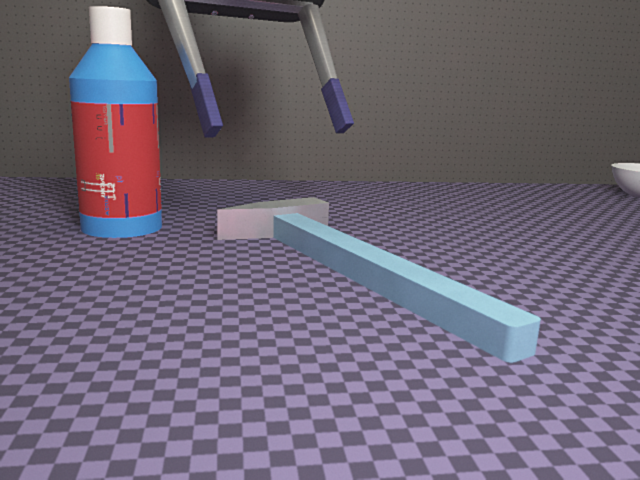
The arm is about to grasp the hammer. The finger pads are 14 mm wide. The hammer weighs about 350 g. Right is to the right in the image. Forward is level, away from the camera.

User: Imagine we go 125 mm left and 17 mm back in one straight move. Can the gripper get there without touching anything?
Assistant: No.
